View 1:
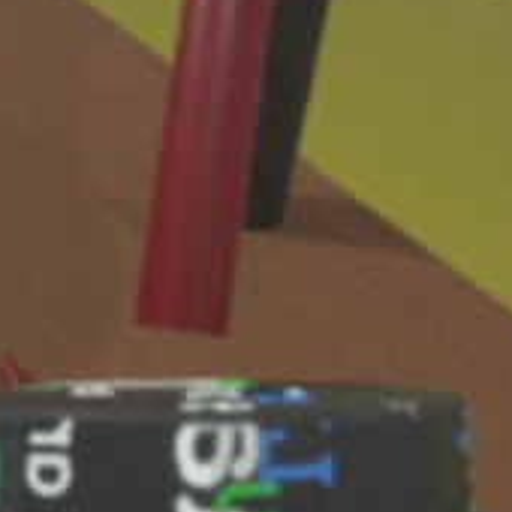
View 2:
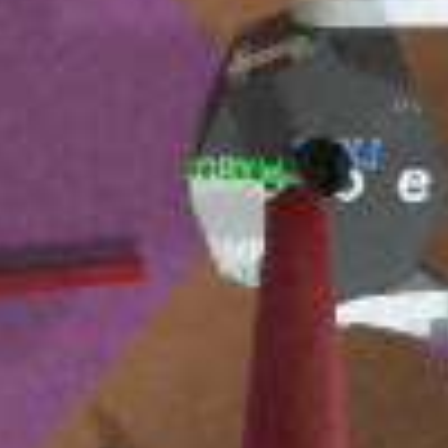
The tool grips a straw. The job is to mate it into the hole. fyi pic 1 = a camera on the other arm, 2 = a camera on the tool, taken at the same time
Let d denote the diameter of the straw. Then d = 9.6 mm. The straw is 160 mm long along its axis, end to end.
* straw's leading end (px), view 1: [179, 331]
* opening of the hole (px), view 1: [245, 392]
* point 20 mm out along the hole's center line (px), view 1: [243, 183]
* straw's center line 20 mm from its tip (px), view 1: [207, 138]
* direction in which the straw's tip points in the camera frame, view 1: [-0.14, 0.97, -0.20]
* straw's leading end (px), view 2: [295, 212]
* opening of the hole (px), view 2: [320, 168]
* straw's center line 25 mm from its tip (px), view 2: [295, 241]
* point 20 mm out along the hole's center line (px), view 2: [323, 202]
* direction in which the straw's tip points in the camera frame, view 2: [-0.01, -0.02, 1.00]
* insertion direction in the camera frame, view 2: [-0.02, -0.15, 0.99]
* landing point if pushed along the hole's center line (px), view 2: [295, 202]
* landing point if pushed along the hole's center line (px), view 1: [179, 389]
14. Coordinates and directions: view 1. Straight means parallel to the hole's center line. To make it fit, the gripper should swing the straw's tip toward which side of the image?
Right
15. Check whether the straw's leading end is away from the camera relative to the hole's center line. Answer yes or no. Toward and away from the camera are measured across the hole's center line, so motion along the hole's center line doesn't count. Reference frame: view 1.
yes
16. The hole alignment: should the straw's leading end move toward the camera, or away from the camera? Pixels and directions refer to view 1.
toward
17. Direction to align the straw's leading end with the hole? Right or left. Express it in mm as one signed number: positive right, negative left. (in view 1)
6.4
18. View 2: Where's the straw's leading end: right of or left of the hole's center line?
left
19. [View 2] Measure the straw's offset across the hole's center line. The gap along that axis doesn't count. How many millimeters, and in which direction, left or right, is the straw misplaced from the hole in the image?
4.7 mm, left
